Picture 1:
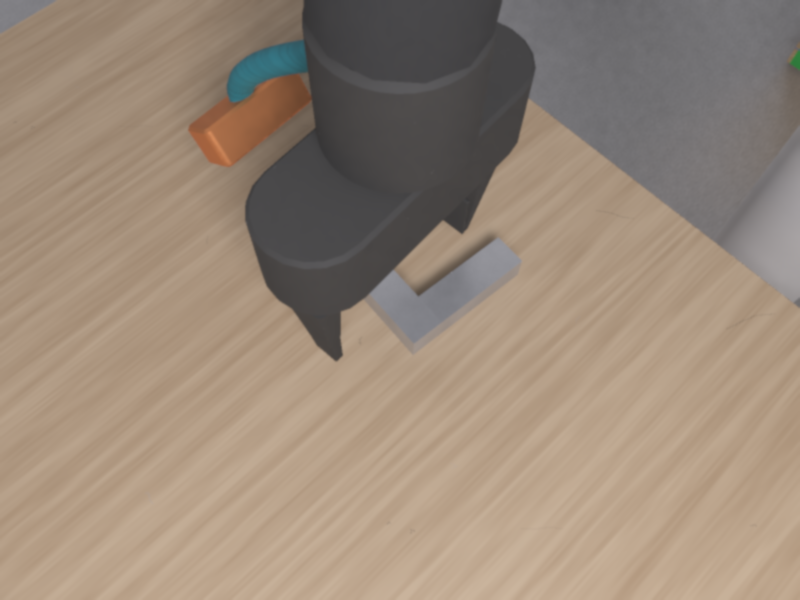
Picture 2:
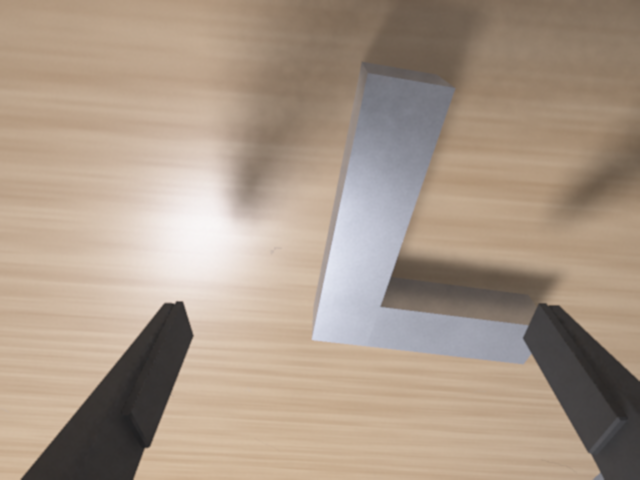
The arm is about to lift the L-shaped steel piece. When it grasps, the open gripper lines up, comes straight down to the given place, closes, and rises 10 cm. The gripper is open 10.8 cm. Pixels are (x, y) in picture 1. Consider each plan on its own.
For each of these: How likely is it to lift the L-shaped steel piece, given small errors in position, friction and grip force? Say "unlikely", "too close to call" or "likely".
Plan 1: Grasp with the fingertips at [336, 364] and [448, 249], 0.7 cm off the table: likely
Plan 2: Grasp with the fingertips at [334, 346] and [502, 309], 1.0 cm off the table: unlikely
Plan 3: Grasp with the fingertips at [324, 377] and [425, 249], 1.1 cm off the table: likely
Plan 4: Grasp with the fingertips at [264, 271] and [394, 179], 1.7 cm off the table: too close to call
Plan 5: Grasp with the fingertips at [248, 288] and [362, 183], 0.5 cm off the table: unlikely
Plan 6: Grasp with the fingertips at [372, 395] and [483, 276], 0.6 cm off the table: unlikely
